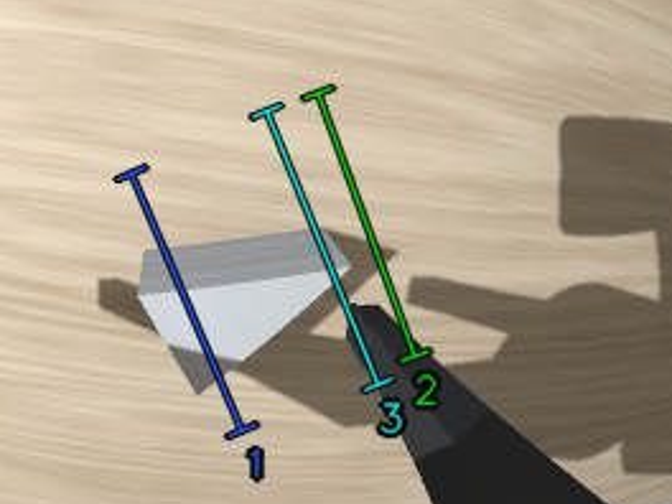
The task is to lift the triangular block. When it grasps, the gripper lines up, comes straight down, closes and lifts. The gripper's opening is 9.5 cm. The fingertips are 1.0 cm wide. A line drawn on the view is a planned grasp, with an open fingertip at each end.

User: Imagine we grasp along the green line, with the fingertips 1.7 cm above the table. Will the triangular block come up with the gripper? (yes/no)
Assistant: no
